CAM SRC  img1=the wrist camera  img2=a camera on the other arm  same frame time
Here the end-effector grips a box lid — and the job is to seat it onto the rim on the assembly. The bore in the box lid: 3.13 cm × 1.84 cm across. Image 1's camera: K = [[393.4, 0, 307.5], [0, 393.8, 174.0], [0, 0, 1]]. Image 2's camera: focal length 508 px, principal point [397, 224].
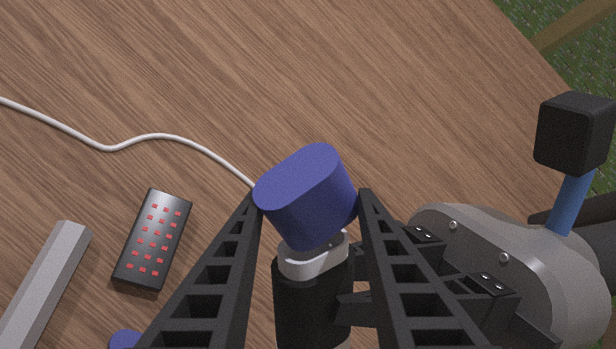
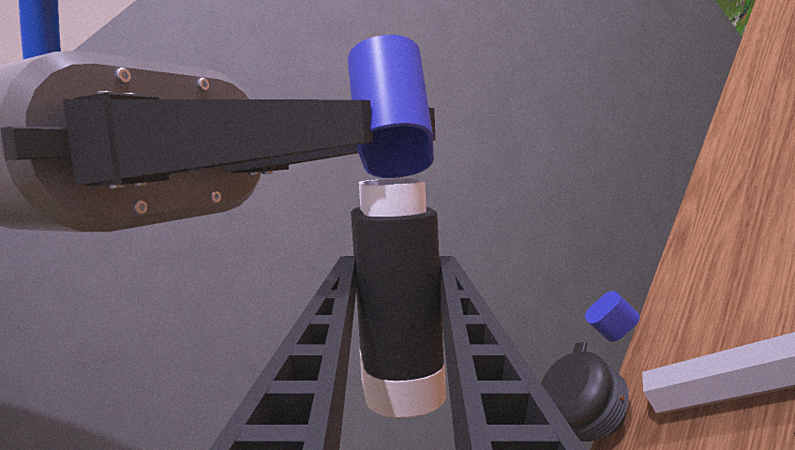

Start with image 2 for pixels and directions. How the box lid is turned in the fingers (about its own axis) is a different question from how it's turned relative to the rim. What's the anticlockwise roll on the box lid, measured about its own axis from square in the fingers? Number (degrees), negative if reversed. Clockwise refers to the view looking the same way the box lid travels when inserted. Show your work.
Across its leading end, its midline runs from [360, 159] to [433, 148]
Square in the fingers, that would run from [367, 165] to [428, 141]
So it's rolled about 28° anticlockwise
So: 28
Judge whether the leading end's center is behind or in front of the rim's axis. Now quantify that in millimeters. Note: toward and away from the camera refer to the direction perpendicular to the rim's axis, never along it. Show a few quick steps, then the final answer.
Image 2: leading end at [396, 154], rim at [390, 181]
Image 1: leading end at [321, 218], rim at [313, 241]
Let g be the gap along the axis, d the offset away from image 2's camera, and s the offset to the right in image 2
s ≈ 2.4 mm
In image 2 it looks 7.6 mm out along the axis: 1.0 g + 0.06 d = 7.6
In image 1 it looks 3.2 mm across the axis (right is positive): -0.88 d - 0.48 s = 3.2
Solving: g = 7.9 mm, d = -4.9 mm
So: In front, 4.9 mm
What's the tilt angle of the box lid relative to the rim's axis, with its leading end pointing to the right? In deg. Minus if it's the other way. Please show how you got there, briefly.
Leading end at [396, 154]
20 mm back along its center line: [389, 92]
If it were straight, that would be at [392, 80]
The difference has a component of 4.3 px to the left
At about 3.52 px/mm, that's 4.3 / 3.52 = 1.2 mm
Its back end leans asin(1.2 / 20) = 3° that way, so its leading end points to the right
So: 3
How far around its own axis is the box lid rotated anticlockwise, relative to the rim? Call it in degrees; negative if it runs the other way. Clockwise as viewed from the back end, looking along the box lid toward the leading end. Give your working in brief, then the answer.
Across its leading end, its midline runs from [360, 159] to [433, 148]
Matched to the rim, that would run from [360, 156] to [433, 152]
So it's rolled about 12° clockwise
So: -12
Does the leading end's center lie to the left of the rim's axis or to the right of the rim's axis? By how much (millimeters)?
Right, 2.4 mm
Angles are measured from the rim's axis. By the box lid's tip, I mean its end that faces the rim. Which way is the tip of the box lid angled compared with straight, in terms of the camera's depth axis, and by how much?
Toward the camera, 27°
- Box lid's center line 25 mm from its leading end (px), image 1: [296, 178]
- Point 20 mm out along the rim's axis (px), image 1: [313, 199]
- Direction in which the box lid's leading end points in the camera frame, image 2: [0.11, 0.94, -0.31]
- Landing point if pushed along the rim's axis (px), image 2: [398, 182]
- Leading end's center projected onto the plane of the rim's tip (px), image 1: [321, 234]
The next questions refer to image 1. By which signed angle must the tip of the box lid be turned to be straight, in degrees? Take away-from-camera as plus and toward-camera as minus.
-17°
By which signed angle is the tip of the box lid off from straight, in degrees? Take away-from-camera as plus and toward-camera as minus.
+17°
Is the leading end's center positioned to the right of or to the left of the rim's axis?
Right
